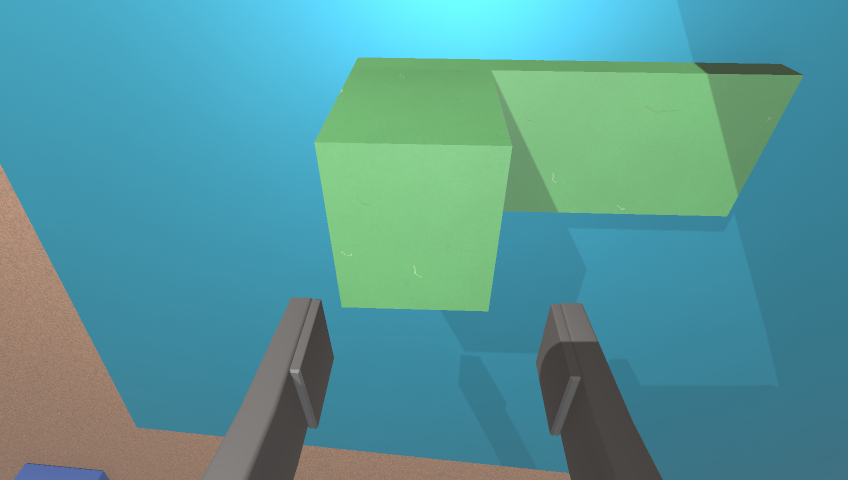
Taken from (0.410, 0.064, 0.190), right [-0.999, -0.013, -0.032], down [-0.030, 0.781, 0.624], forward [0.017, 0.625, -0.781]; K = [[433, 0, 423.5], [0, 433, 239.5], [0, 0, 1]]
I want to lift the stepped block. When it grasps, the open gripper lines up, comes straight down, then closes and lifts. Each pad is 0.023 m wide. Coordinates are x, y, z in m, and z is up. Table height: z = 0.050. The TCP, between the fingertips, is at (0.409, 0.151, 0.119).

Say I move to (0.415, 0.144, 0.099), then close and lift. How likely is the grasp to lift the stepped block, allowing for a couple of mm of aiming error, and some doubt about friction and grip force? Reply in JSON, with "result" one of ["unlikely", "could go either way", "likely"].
{"result": "likely"}
